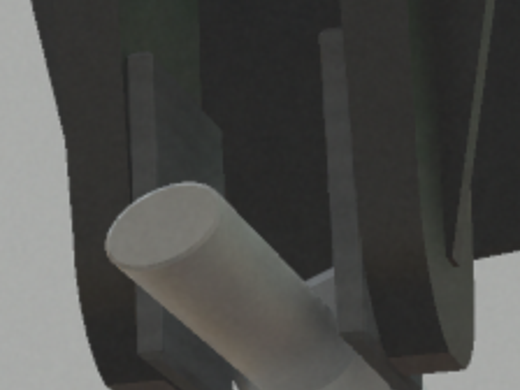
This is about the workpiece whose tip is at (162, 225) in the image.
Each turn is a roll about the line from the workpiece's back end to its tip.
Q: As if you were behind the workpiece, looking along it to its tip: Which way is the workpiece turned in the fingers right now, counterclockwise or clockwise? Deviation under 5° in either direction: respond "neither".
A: Clockwise

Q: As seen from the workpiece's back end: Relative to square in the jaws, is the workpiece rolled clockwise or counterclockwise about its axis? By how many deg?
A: Clockwise, 21°

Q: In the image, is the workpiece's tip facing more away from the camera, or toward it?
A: Toward

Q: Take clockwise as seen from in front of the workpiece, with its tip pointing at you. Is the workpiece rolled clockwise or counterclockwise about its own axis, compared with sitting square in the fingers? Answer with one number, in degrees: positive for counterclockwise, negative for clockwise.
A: +21

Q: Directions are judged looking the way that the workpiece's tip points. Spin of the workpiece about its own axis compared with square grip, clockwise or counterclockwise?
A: Clockwise
